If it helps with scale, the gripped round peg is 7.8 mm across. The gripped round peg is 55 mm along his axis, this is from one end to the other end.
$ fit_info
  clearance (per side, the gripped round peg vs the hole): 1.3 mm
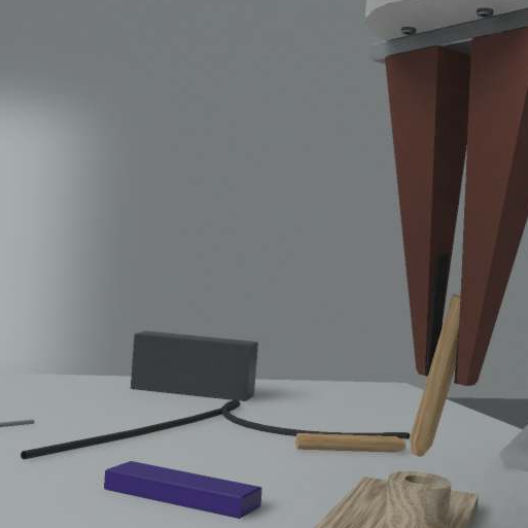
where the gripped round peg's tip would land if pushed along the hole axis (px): (414, 482)
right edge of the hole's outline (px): (435, 481)
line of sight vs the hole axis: 75 degrees
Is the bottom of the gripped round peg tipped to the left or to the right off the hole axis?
left
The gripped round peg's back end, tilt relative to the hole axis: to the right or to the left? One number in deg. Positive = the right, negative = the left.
11
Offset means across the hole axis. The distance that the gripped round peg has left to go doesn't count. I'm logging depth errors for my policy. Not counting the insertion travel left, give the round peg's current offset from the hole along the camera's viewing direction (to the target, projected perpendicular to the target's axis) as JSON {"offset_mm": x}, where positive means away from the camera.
{"offset_mm": -3.7}
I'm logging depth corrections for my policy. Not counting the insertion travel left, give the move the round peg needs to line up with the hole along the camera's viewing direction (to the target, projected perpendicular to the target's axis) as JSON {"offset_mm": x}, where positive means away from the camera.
{"offset_mm": 3.7}
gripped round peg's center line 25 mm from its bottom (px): (437, 384)
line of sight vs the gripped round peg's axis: 71 degrees
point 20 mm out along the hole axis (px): (425, 421)
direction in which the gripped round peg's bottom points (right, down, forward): [-0.25, 0.95, 0.18]
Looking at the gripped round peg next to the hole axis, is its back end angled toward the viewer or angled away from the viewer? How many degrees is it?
6 degrees toward
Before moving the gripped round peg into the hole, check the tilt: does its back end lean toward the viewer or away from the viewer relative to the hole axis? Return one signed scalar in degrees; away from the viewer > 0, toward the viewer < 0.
-6
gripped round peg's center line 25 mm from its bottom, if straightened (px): (423, 380)
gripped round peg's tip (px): (417, 453)
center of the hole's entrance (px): (419, 479)
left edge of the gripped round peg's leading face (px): (411, 452)
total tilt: 12 degrees
